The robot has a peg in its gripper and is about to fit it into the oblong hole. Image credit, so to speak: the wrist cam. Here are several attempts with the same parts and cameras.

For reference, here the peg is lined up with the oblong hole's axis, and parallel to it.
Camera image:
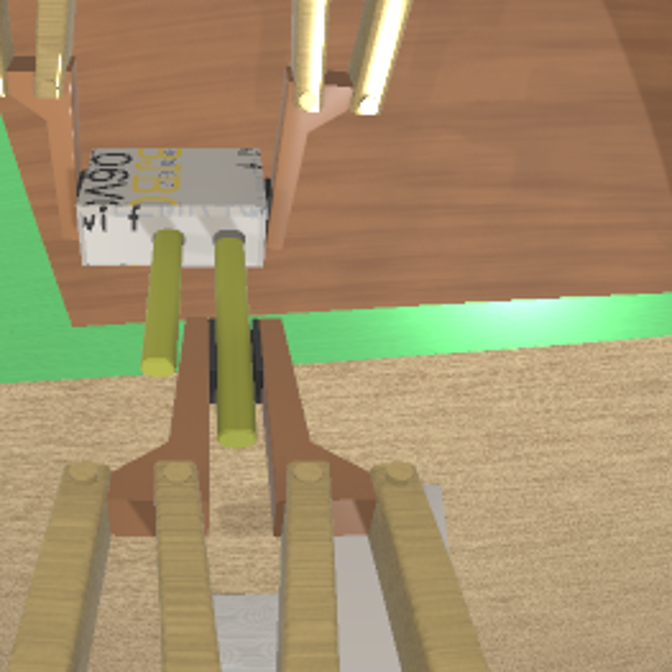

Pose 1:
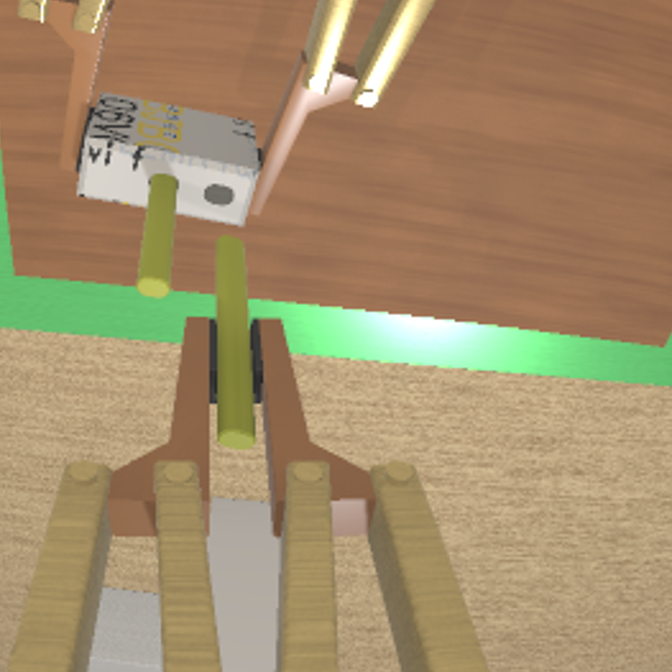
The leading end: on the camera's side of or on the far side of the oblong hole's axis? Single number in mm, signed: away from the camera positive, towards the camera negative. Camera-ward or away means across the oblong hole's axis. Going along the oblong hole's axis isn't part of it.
2.1
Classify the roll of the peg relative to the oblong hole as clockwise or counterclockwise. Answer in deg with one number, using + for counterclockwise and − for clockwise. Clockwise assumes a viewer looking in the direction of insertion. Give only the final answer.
-8

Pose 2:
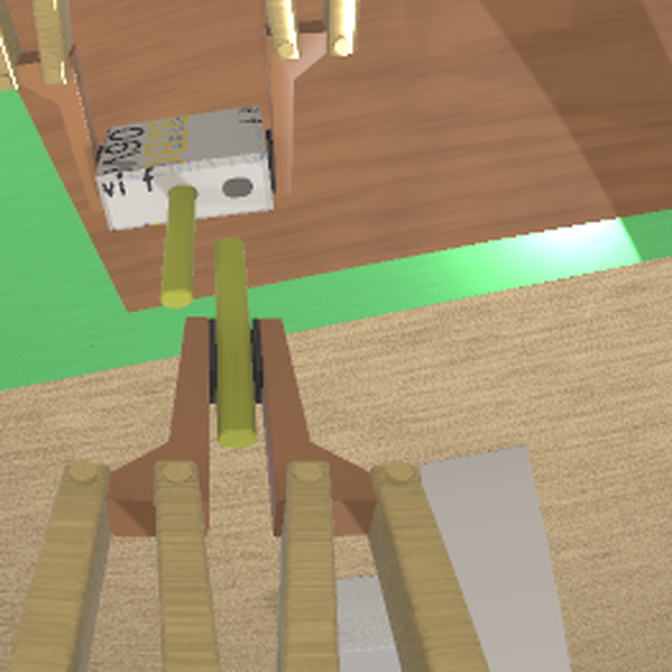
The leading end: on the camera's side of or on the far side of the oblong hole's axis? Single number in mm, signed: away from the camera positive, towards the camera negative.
2.8
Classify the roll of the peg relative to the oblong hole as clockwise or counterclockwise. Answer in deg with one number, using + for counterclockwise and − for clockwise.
-9

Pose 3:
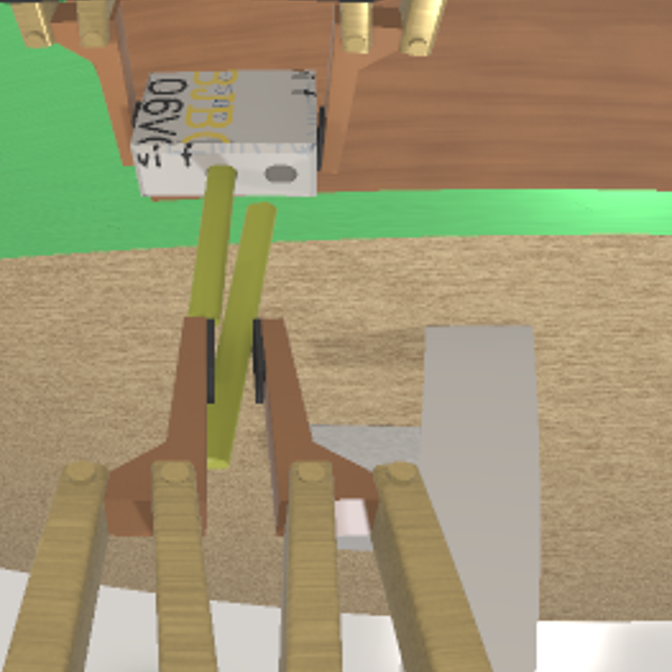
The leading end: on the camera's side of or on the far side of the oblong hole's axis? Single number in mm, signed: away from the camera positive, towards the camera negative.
-4.2

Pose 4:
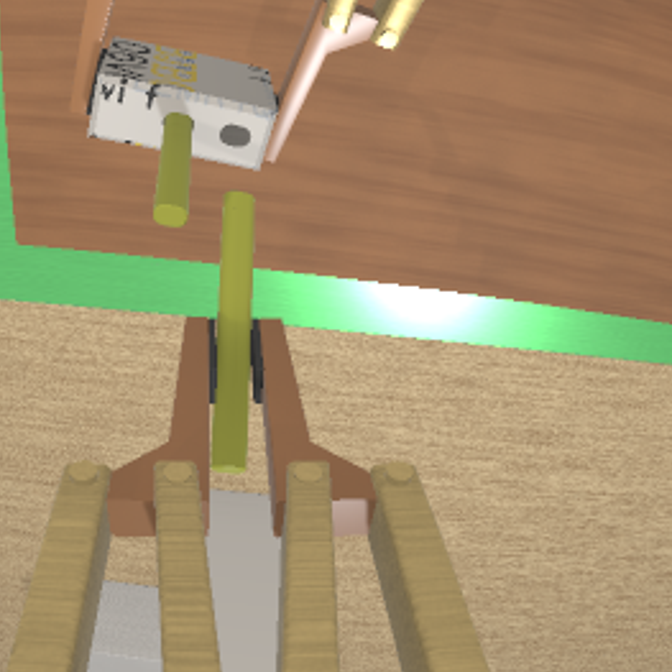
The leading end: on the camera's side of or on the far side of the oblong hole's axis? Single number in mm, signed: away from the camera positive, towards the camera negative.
2.5
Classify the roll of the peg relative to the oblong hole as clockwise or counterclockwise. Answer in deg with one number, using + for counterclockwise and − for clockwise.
-4

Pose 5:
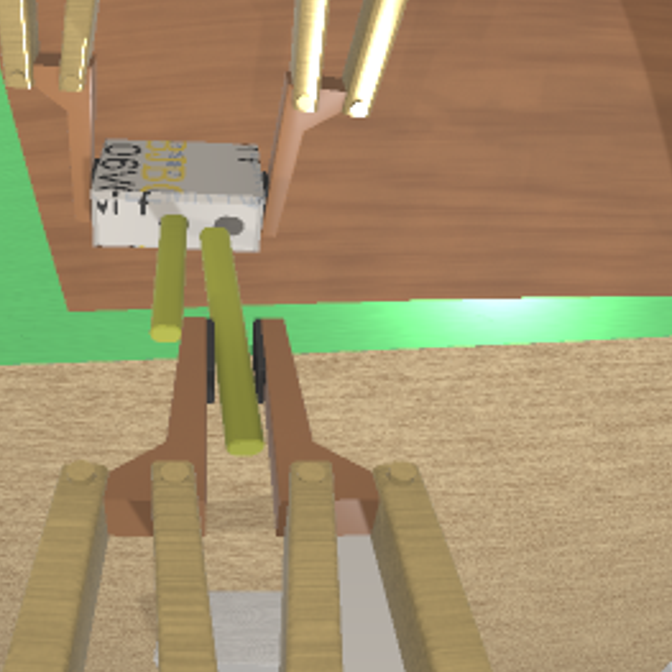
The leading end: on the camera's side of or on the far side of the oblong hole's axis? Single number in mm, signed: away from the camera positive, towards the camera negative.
-11.1
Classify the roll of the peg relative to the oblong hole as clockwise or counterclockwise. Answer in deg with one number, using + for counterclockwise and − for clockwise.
-4
